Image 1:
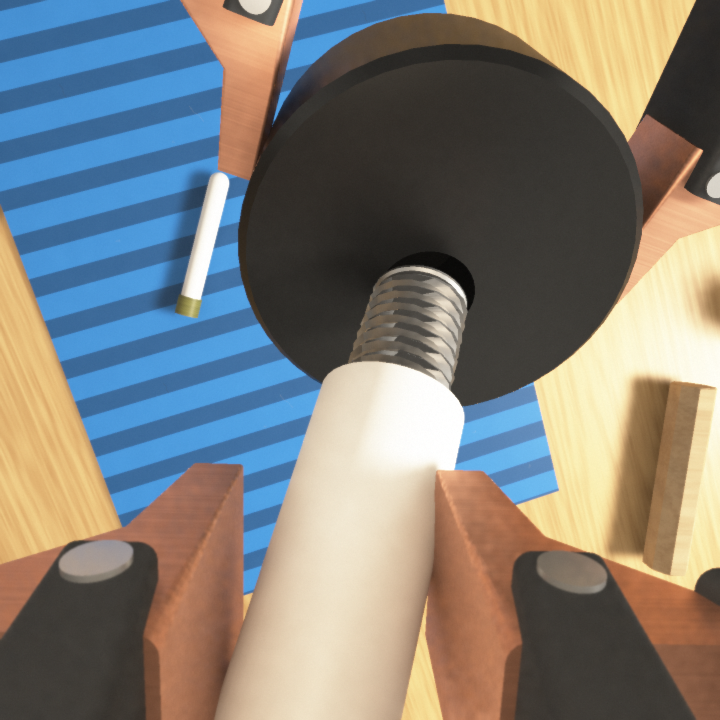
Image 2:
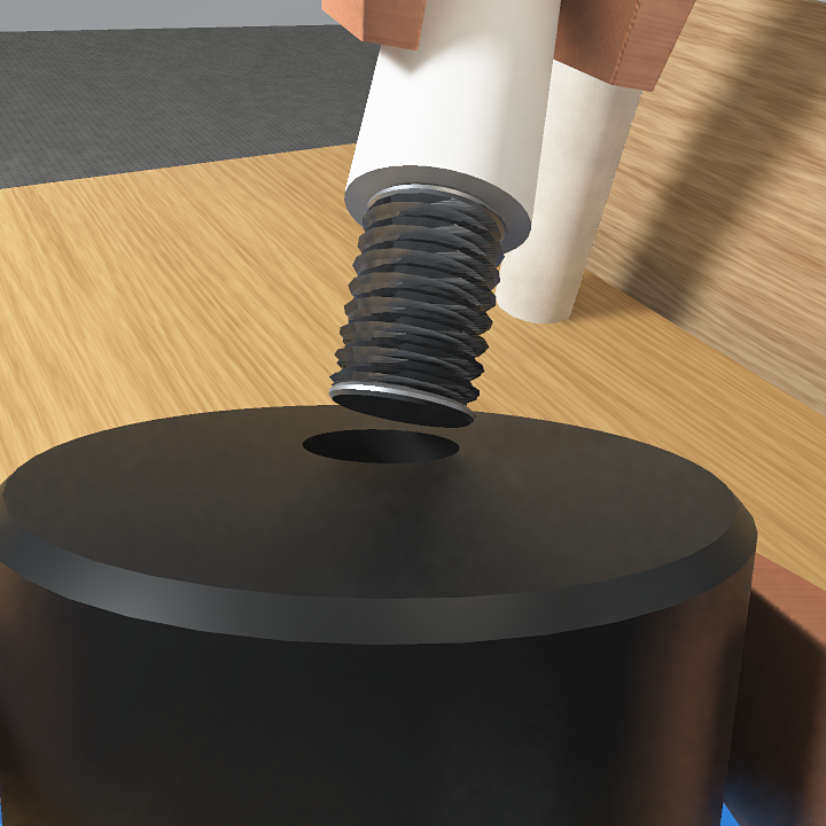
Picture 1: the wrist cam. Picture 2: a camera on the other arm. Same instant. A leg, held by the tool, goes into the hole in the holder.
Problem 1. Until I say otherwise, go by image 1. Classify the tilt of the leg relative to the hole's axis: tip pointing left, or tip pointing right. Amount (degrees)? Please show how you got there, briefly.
Tip at (420, 298)
50 mm back along its center line: (335, 613)
If it were straight, that would be at (465, 584)
The difference has a component of 143.0 px left
At about 9.63 px/mm, that's 143.0 / 9.63 = 14.8 mm
Its rear end leans asin(14.8 / 50) = 17° that way, so its tip points right
Final answer: right, 17°
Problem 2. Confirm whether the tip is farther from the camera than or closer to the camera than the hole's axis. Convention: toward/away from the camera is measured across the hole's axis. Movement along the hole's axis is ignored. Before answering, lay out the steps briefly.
Image 1: tip at (420, 298), hole at (426, 295)
Image 2: tip at (400, 412), hole at (381, 444)
Let g be the gap along the axis, d the offset away from image 1's camera, and s the offset to the right in image 1
s ≈ -1.0 mm
In image 1 it looks 0.3 mm out along the axis: 0.54 g + 0.84 d + 0.01 s = 0.3
In image 2 it looks 3.4 mm out along the axis: 0.98 g + 0.18 d - 0.11 s = 3.4
Solving: g = 3.7 mm, d = -2.0 mm
Final answer: closer
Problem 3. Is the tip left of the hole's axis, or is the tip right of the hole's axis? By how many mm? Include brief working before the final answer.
Tip at (420, 298), hole at (426, 295)
Gap along the axis ≈ 3.7 mm
Pushed straight in, it lands at (418, 286)
Its miss has a component of 6.1 px left
Scale that way ≈ 5.91 px/mm
Offset = 6.1 / 5.91 = 1.0 mm
Final answer: left, 1.0 mm
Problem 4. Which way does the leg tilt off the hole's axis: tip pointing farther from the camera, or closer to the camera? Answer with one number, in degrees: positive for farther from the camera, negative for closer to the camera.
-11
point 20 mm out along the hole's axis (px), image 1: (438, 369)
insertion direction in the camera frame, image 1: [0.00, -0.62, 0.78]
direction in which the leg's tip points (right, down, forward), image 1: [0.25, -0.77, 0.58]
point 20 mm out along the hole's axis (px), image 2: (386, 251)
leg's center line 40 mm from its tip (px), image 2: (464, 71)
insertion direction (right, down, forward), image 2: [-0.03, 0.99, 0.16]
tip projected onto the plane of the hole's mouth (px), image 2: (399, 447)
